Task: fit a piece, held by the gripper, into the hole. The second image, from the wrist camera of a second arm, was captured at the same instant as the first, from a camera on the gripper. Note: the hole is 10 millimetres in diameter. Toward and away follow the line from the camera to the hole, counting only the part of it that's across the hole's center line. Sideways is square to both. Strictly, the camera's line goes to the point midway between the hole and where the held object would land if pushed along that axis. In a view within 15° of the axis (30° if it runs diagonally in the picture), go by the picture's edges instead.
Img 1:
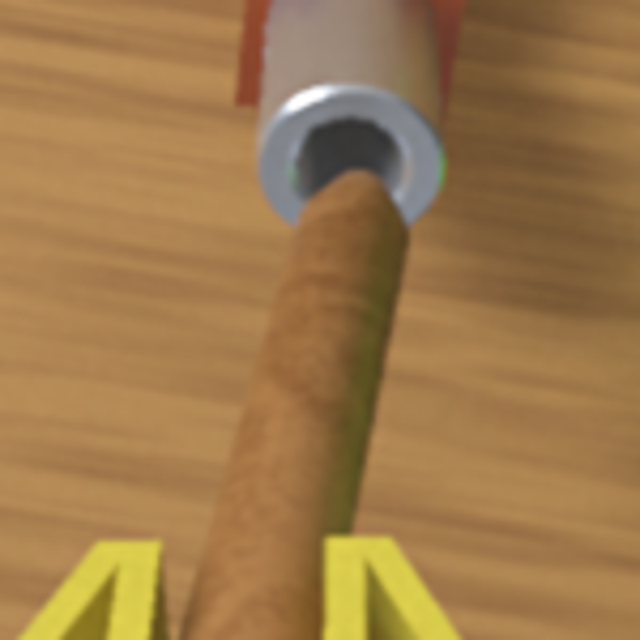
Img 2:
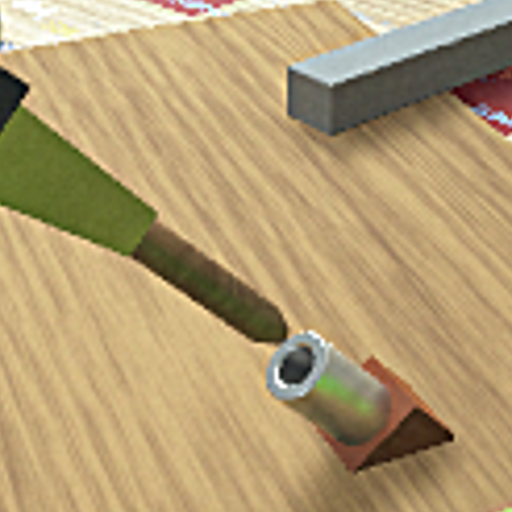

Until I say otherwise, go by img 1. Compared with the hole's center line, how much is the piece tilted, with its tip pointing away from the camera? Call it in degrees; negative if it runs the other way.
-0.8
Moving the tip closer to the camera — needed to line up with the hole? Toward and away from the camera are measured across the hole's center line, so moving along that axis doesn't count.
No
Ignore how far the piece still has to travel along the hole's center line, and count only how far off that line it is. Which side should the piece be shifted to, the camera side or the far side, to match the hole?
The far side, 3.7 mm.
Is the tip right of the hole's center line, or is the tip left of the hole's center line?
Right
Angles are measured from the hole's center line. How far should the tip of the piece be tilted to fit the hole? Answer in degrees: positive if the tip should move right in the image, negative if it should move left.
-7.9°
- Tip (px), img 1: (362, 195)
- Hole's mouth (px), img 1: (350, 168)
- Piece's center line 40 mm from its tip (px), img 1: (280, 534)
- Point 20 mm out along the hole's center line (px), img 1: (348, 305)
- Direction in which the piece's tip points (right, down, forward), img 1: [0.13, -0.47, 0.87]
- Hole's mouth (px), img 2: (294, 365)
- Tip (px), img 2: (281, 335)
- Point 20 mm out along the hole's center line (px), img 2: (238, 325)
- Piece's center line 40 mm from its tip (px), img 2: (146, 240)
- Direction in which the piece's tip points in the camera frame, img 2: [0.72, 0.47, 0.51]
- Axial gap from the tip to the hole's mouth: 9.5 mm
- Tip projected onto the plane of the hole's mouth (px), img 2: (307, 354)
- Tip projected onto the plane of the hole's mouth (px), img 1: (362, 134)
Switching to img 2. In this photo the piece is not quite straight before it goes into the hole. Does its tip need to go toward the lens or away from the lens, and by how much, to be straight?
Away from the lens, 7.9°
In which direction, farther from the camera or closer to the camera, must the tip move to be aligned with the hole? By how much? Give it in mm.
Farther, 1.2 mm
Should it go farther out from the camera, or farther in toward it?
Farther out from the camera, 1.2 mm.
